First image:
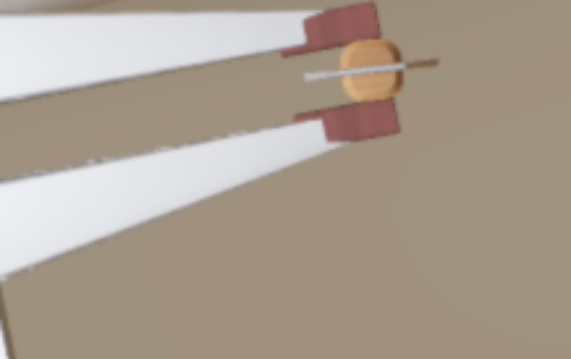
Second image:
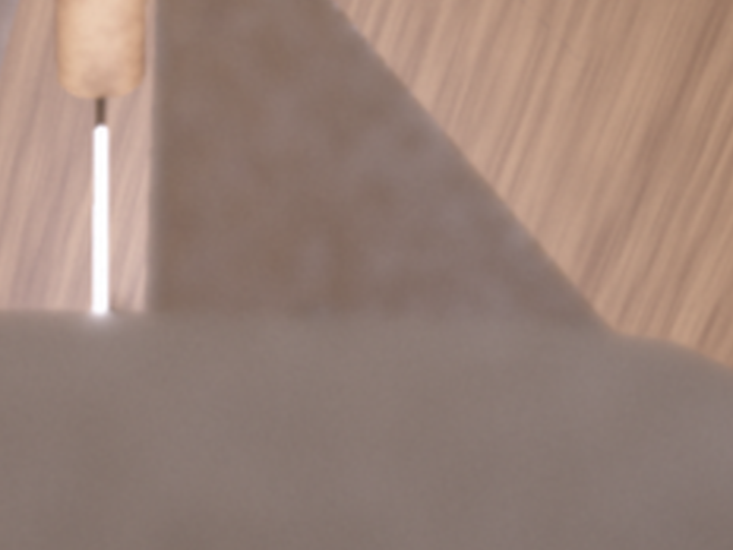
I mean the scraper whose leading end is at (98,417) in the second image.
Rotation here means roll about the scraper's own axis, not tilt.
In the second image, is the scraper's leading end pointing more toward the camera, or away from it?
away
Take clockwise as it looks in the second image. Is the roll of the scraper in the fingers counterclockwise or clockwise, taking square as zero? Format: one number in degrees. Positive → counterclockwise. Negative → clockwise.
+4.5
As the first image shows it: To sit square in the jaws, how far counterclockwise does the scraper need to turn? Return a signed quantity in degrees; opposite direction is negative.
+4.5
